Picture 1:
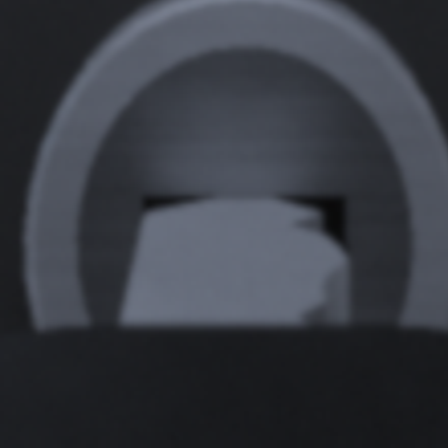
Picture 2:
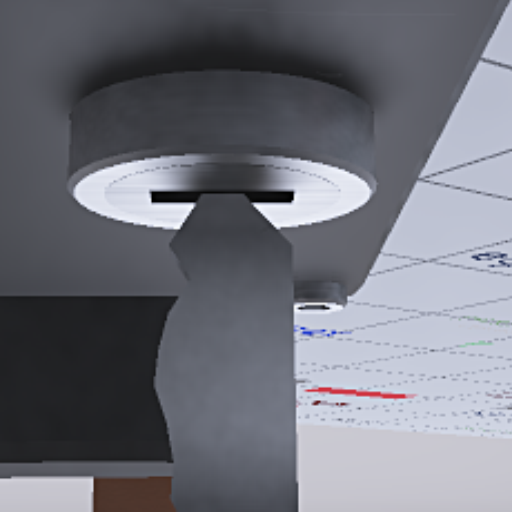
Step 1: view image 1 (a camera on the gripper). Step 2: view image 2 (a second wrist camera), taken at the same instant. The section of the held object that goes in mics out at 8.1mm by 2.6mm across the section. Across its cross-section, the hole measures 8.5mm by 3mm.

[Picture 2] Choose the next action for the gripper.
It's lined up and straight, so guide it straight in.
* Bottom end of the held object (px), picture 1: [244, 234]
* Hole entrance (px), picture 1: [244, 237]
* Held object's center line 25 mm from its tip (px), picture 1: [244, 427]
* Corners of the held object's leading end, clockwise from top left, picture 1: [215, 198], [273, 198], [273, 270], [215, 270]
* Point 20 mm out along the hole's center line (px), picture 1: [244, 381]
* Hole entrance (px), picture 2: [222, 196]
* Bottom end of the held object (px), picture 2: [222, 199]
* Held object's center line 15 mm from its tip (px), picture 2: [222, 468]
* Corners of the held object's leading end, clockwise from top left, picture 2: [202, 194], [243, 194], [242, 205], [202, 205]
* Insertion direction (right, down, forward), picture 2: [0.00, -0.91, 0.41]
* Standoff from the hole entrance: 0.2 mm
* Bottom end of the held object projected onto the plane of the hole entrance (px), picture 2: [222, 197]
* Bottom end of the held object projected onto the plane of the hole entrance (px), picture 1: [244, 233]
